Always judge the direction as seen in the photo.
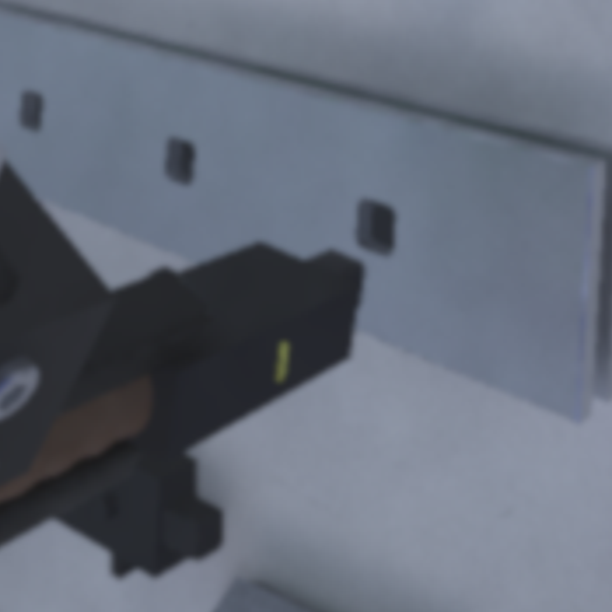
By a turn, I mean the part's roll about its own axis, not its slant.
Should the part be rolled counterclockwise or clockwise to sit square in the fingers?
Clockwise
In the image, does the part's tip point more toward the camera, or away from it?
Away
